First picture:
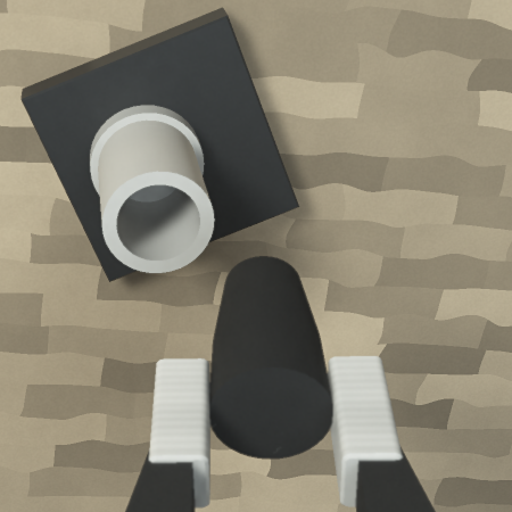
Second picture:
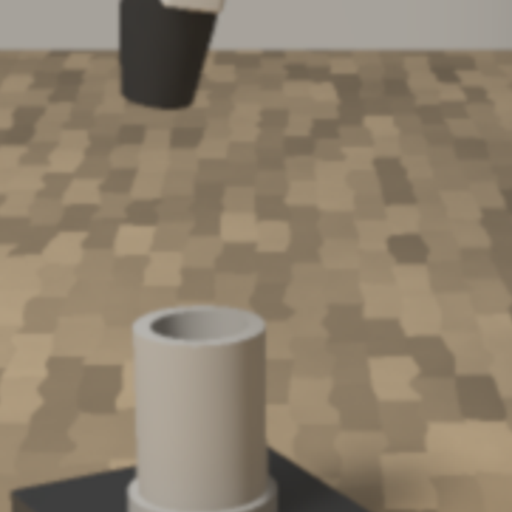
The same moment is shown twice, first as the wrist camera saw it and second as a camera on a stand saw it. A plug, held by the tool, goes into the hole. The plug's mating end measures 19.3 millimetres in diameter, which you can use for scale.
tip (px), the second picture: (156, 96)
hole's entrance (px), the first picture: (158, 223)
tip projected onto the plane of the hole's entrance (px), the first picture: (229, 196)
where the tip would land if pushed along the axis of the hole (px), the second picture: (162, 302)
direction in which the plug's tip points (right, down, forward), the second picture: [-0.18, 0.90, 0.40]
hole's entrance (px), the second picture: (199, 325)
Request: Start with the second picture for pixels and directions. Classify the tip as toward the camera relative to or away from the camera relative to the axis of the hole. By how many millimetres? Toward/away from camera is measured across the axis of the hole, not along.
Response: 16 mm away
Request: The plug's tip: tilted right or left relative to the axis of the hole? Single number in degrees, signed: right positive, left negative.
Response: -9
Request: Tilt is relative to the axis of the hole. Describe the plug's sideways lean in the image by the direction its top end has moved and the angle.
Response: Right, 9°
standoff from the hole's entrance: 43 mm
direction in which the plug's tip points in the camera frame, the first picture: [0.03, -0.52, 0.86]
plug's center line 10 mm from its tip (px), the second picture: (163, 49)
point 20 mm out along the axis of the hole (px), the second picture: (197, 228)
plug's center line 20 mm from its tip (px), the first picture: (267, 357)
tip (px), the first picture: (262, 287)
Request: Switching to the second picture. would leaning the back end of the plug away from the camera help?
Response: yes
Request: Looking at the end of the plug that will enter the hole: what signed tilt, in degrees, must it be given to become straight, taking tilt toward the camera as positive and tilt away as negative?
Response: 7°
